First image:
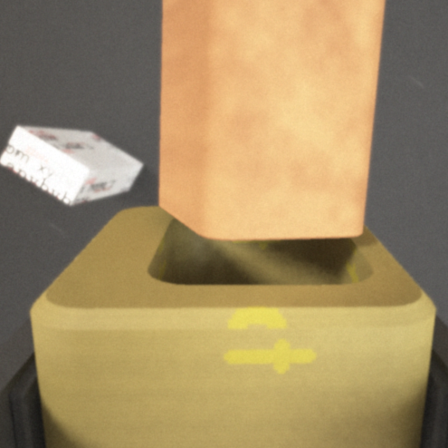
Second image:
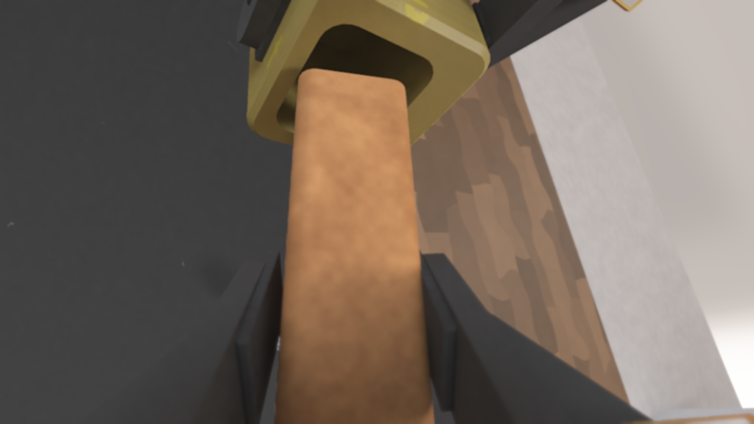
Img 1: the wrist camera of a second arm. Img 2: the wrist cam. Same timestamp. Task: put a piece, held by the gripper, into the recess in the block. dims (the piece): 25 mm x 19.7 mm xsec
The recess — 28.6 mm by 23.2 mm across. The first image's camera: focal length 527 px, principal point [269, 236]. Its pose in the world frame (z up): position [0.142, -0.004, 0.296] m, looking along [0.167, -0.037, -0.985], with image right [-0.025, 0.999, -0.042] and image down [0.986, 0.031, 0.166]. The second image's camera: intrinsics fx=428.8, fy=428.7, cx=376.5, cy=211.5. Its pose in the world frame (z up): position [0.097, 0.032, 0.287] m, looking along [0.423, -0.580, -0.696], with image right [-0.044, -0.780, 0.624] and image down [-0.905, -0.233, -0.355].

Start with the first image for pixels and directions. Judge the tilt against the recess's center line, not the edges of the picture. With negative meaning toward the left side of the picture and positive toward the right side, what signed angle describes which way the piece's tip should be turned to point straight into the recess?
+2°
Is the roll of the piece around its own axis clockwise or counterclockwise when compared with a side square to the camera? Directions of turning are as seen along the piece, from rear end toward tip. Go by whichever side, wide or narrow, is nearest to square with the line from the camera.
counterclockwise
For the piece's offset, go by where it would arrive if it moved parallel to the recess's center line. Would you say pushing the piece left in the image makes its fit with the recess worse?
Yes
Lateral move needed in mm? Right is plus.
0.8 mm
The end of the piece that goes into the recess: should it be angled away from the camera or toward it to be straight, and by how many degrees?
Away from the camera, 5°
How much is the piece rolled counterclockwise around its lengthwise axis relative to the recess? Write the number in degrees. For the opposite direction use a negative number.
20
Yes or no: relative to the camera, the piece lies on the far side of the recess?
Yes
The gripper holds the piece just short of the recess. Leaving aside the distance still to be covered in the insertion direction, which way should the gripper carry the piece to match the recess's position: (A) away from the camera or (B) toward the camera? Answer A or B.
B
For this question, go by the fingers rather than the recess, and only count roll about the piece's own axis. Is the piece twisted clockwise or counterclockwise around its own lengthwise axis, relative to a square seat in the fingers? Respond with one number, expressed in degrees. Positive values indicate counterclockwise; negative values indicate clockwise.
-10
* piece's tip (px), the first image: [252, 218]
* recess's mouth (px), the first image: [258, 241]
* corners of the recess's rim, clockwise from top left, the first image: [174, 212], [333, 213], [384, 284], [139, 285]
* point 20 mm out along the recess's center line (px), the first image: [260, 67]
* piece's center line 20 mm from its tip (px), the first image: [261, 54]
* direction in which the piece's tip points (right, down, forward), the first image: [-0.06, 0.98, 0.20]
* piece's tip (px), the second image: [345, 119]
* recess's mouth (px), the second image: [352, 97]
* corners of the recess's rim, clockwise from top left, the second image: [333, 14], [444, 66], [365, 154], [269, 125]
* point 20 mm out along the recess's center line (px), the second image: [362, 181]
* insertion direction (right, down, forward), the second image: [-0.12, -0.86, 0.50]
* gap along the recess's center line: 1.7 mm
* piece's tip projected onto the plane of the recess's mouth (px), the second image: [344, 113]
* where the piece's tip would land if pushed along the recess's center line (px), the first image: [252, 231]
